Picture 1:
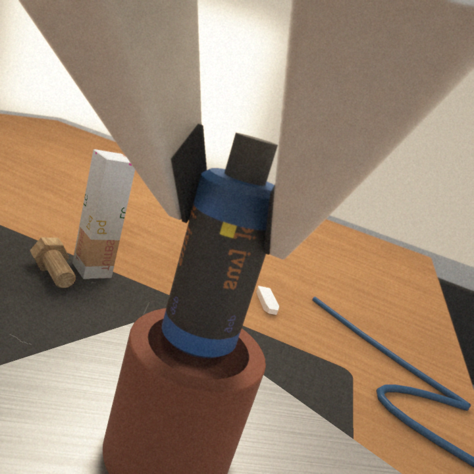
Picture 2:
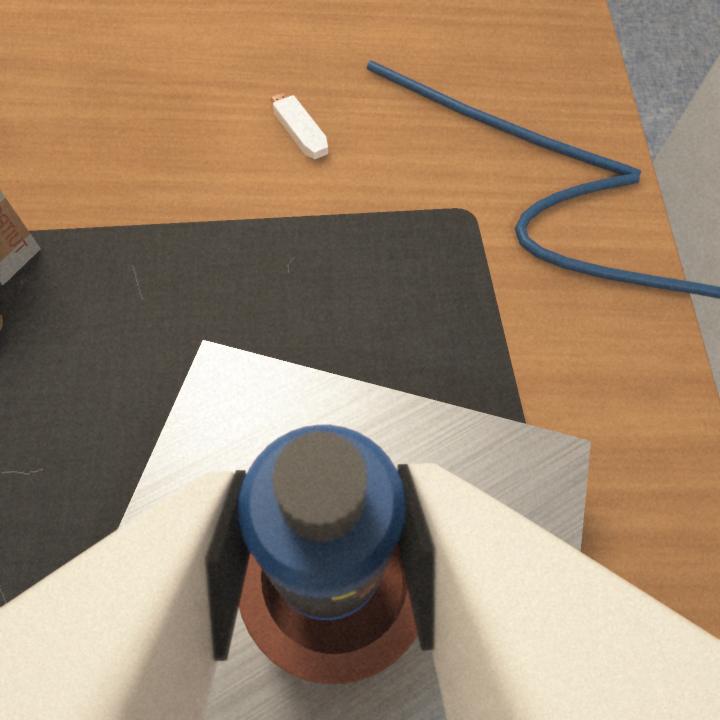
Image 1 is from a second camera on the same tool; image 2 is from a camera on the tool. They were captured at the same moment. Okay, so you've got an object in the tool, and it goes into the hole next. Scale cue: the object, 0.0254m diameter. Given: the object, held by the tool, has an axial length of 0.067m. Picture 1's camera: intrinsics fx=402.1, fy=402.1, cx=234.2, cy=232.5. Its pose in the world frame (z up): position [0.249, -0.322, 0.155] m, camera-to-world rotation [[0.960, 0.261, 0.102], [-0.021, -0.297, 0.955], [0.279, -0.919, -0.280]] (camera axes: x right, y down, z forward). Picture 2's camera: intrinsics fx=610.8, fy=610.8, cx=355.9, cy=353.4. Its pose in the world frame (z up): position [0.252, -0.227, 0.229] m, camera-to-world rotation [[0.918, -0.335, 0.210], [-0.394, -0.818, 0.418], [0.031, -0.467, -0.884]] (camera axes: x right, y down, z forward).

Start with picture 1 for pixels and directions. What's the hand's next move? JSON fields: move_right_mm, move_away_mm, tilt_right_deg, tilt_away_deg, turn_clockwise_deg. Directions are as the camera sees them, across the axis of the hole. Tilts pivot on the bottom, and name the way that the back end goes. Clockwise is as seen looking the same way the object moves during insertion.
{"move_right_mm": 1.0, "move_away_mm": -2.8, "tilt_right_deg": 0, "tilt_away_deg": 0, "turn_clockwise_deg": 0}
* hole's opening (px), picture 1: (199, 343)
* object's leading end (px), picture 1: (198, 337)
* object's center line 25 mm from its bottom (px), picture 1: (217, 270)
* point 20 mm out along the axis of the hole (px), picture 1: (215, 289)
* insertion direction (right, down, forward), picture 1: [-0.28, 0.92, 0.28]
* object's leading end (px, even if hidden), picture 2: (327, 560)
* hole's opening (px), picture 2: (335, 571)
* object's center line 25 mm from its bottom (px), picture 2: (325, 539)
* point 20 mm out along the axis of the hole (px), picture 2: (335, 556)
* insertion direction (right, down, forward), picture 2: [-0.03, 0.47, 0.88]
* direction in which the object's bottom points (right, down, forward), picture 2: [-0.03, 0.47, 0.88]
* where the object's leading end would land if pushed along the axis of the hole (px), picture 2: (327, 560)
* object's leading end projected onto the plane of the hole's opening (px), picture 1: (198, 338)
